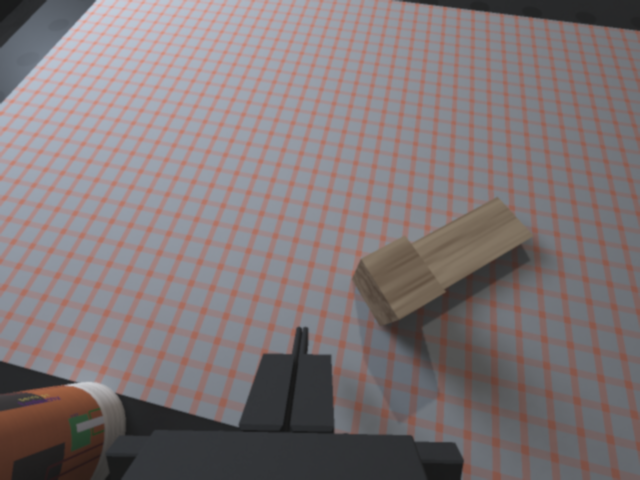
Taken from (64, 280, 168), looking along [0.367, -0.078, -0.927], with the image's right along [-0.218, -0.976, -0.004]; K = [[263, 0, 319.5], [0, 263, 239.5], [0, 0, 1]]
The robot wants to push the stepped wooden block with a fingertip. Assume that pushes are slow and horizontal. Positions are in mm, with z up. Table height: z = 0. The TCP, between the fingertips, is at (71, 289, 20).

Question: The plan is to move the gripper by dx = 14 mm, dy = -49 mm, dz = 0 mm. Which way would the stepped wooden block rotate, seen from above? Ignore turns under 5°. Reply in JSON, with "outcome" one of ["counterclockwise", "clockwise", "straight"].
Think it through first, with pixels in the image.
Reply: The push goes from (302, 335) to (382, 289).
In the image, it goes mostly right.
The center of mass is at (426, 265).
The push's line passes through the center of mass.
Pushing right, through the center of mass, slides it with almost no turn.
Answer: {"outcome": "straight"}

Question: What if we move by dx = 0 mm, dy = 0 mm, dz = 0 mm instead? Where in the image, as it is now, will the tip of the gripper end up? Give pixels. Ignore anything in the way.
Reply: (303, 334)

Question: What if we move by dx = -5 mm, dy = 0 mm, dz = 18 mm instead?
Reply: (303, 345)

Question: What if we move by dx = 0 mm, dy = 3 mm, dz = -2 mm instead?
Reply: (296, 336)

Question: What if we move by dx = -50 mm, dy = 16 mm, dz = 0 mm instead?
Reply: (290, 457)
